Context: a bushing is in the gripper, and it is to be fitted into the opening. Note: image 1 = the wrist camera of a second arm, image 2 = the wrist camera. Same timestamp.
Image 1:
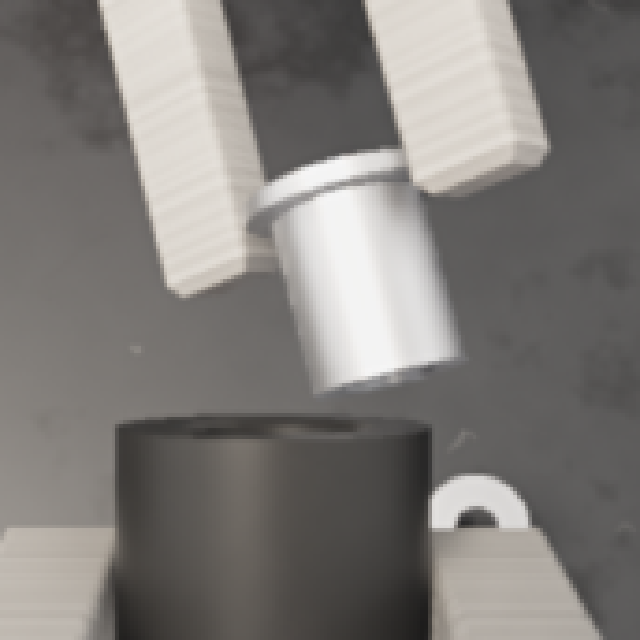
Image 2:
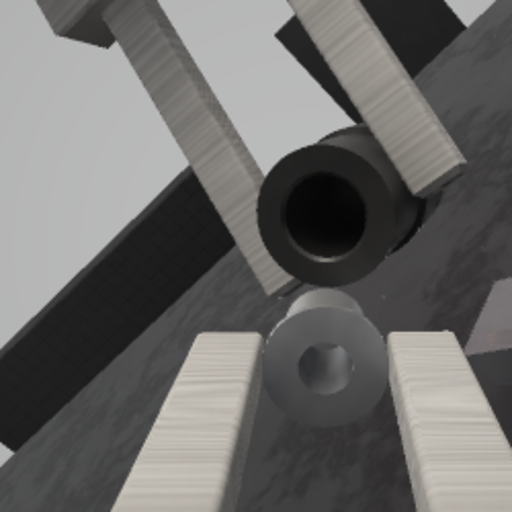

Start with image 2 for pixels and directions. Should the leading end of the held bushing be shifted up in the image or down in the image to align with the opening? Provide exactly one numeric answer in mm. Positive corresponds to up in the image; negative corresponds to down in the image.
23.1

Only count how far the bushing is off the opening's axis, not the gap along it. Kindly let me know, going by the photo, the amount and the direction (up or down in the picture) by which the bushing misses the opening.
Down, 23.1 mm

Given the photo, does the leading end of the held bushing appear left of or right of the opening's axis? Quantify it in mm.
1.6 mm right

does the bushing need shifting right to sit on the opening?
no

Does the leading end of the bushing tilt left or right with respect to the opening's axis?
Left

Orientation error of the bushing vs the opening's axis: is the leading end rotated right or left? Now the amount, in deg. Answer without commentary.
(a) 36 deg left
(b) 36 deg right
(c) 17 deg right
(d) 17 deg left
d
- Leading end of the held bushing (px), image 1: (390, 379)
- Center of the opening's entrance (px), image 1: (273, 425)
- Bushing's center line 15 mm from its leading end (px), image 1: (356, 250)
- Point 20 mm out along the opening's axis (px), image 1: (273, 218)
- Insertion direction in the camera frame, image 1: [0.00, 1.00, 0.02]
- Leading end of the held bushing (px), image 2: (325, 327)
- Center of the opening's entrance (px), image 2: (323, 217)
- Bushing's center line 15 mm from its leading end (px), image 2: (325, 353)
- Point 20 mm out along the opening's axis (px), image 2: (292, 237)
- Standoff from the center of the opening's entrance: 3.6 mm
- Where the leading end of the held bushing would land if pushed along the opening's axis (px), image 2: (330, 322)
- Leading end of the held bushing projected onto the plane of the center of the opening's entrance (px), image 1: (389, 411)
